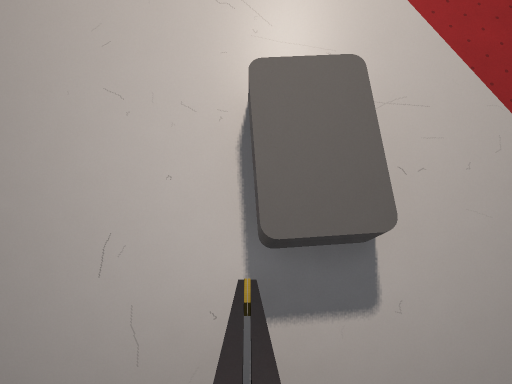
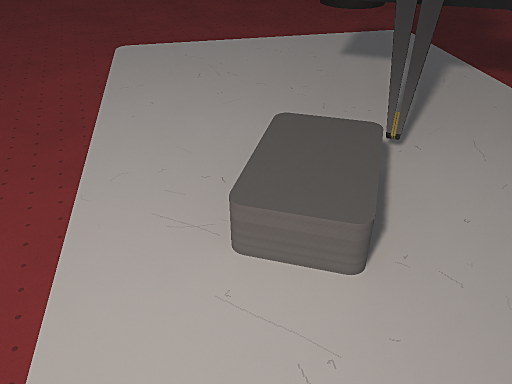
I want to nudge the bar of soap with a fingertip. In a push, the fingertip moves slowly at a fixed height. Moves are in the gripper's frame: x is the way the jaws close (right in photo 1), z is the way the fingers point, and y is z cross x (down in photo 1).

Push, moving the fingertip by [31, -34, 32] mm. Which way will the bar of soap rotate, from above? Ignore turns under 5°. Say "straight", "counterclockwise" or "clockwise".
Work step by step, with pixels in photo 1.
The push goes from [247, 284] to [311, 183].
In photo 1, it goes mostly up.
The center of mass is at [312, 149].
The push's line passes right of the center of mass.
Pushing up, right of the center of mass, turns it counterclockwise.
Answer: counterclockwise
